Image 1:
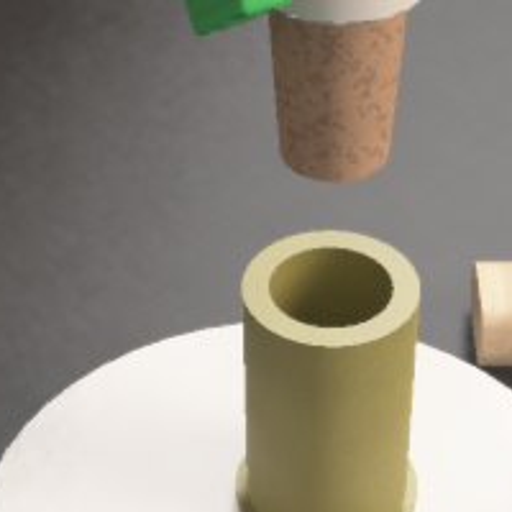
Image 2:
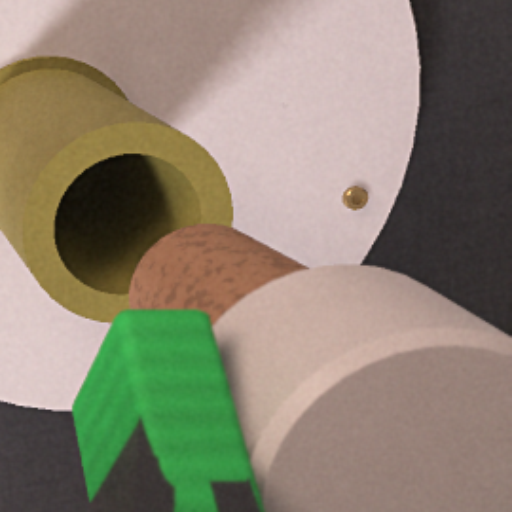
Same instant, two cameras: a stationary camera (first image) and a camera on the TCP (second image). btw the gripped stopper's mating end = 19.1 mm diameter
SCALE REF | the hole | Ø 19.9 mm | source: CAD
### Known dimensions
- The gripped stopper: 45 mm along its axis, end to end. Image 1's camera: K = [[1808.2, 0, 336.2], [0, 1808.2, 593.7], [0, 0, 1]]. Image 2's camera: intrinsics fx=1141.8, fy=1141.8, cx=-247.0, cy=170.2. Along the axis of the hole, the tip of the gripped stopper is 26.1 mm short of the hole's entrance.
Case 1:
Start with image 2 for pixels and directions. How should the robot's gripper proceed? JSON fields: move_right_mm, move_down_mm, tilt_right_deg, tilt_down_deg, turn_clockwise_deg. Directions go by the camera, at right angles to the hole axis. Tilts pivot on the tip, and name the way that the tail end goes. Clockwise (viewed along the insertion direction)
{"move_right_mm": 0.0, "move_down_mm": 0.0, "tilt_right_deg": 0, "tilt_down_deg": 0, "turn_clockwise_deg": 0}
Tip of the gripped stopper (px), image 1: (334, 149)
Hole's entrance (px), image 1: (331, 286)
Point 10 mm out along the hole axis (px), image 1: (332, 236)
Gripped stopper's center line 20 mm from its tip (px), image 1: (336, 29)
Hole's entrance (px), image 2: (127, 225)
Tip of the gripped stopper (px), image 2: (201, 292)
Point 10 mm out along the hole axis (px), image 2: (152, 248)
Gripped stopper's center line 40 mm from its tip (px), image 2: (393, 468)
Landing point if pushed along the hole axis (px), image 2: (127, 225)
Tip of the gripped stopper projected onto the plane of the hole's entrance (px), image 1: (331, 286)
